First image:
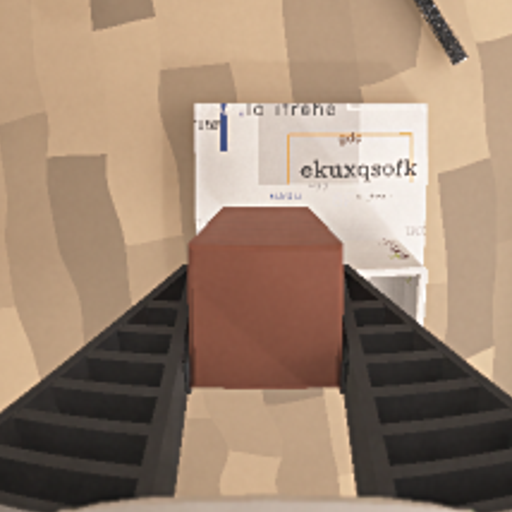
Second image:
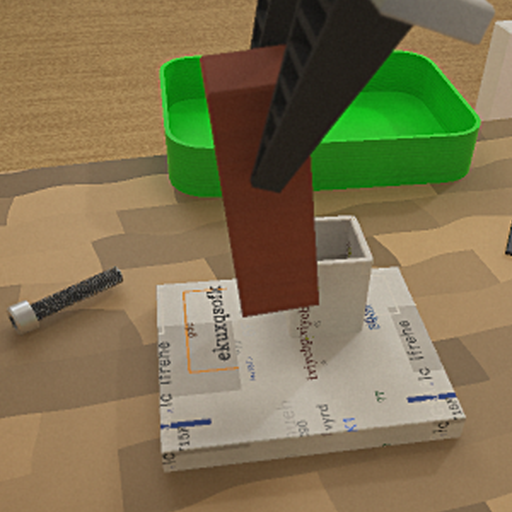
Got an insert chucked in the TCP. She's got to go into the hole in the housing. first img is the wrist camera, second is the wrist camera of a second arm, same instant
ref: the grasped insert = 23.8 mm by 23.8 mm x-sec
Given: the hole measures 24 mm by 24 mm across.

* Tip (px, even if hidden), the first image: (265, 248)
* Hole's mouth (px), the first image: (379, 312)
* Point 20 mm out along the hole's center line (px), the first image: (394, 338)
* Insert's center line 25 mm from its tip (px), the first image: (265, 264)
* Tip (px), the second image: (275, 288)
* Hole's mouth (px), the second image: (326, 239)
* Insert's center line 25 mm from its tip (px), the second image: (268, 224)
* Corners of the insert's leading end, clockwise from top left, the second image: (237, 272), (303, 261), (316, 305), (245, 317)
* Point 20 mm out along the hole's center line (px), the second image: (330, 193)
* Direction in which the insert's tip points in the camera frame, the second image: [0.06, 0.73, 0.68]
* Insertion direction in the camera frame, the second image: [-0.05, 0.75, 0.66]
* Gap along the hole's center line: 8.7 mm
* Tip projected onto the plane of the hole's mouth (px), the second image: (274, 308)
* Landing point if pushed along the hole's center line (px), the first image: (265, 240)
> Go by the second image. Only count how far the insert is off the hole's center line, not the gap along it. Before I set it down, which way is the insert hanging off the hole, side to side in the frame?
Left
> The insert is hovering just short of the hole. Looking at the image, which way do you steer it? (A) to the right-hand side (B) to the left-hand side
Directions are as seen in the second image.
A
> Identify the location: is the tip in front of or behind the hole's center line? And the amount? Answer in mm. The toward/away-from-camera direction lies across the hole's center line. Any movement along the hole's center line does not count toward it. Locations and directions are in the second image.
40.0 mm in front
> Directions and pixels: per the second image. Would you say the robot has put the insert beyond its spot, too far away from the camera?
No
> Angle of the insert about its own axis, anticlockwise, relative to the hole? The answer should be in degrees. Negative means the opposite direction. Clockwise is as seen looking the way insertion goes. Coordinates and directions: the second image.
0
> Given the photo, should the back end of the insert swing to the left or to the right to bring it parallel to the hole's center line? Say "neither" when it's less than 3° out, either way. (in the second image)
Right
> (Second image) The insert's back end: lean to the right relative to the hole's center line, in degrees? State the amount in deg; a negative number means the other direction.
-6
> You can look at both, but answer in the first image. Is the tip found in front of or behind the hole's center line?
In front
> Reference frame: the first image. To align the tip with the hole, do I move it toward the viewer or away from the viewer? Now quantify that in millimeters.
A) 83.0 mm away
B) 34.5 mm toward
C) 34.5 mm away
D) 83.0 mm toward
C
